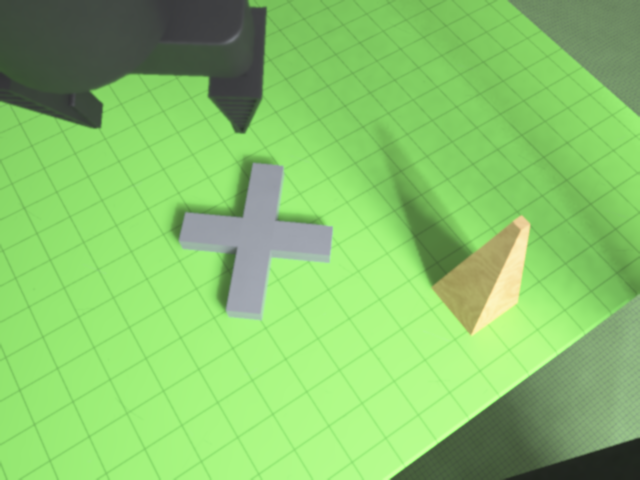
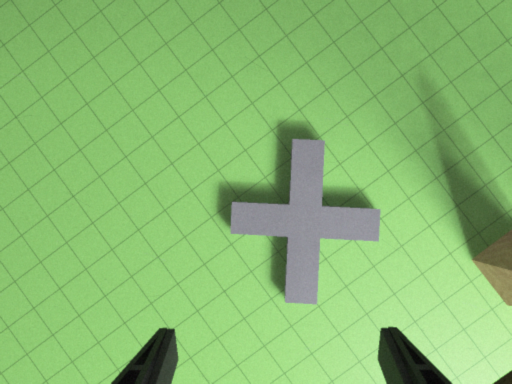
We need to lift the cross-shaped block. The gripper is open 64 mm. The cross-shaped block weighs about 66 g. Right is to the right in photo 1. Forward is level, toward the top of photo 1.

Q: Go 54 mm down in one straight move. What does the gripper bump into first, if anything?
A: Nothing
